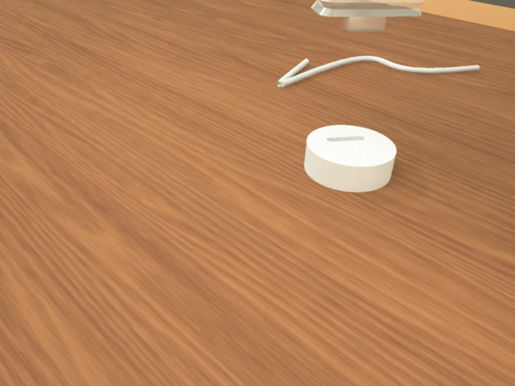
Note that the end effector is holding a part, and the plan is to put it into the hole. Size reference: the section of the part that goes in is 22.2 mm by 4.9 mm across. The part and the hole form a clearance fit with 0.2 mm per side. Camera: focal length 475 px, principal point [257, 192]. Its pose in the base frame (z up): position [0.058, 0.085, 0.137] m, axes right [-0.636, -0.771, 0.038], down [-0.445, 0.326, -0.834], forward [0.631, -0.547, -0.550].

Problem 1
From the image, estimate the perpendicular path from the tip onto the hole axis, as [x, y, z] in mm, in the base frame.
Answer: [0.0, 0.0, 0.0]
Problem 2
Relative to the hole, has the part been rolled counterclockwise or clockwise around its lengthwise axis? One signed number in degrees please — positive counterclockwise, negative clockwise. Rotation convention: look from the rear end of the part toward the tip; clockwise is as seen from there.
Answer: 0
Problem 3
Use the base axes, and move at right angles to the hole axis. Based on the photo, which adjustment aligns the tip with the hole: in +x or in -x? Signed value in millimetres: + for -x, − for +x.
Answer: 0
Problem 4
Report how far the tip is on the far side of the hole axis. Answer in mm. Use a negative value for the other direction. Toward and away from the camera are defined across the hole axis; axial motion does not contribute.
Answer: 0
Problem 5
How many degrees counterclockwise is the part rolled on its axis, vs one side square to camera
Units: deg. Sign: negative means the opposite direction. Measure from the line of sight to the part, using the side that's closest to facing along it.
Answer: 23
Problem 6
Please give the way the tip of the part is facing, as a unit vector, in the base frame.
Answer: [0.00, 0.00, -1.00]
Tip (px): [362, 30]
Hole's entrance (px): [345, 138]
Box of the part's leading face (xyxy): [341, 29, 384, 32]
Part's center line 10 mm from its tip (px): [366, 9]
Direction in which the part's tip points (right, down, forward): [-0.04, 0.83, 0.55]
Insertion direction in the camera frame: [-0.04, 0.83, 0.55]
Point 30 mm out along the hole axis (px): [353, 88]
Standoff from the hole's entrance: 60 mm
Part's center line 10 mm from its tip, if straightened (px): [366, 9]
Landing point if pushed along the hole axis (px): [345, 138]
